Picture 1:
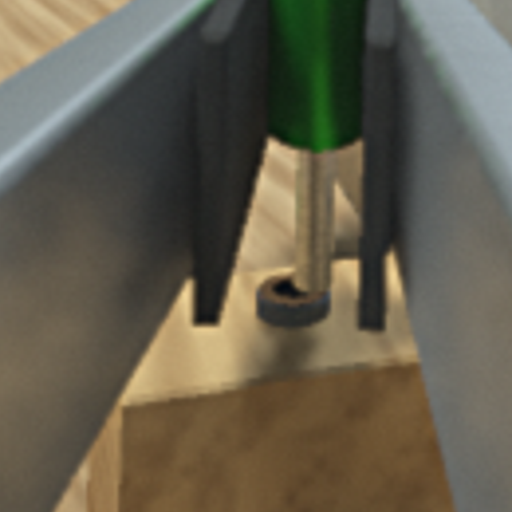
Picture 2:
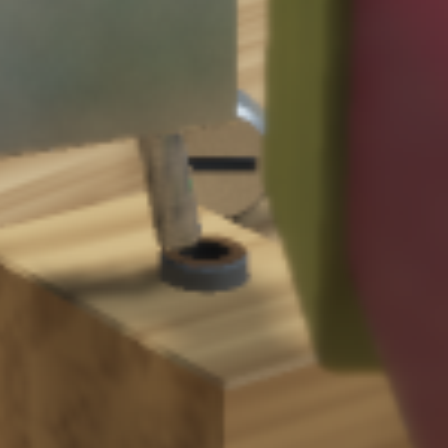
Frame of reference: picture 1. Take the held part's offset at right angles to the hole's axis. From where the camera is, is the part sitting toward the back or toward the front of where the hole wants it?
front
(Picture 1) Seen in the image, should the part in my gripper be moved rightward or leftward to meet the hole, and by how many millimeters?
Leftward, 2 mm
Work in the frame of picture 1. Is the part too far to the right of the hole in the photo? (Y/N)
Y
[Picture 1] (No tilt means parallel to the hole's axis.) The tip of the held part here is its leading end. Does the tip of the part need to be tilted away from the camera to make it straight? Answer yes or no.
no
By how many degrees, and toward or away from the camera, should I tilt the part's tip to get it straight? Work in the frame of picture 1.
12 degrees, toward the camera.
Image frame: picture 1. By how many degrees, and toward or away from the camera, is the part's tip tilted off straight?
12 degrees, away from the camera.
